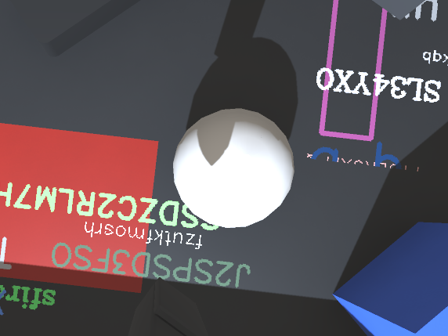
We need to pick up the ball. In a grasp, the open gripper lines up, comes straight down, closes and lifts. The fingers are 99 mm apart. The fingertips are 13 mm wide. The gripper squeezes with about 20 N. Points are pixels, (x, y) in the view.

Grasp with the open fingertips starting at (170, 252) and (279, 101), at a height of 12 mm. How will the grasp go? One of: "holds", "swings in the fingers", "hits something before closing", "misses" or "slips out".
holds
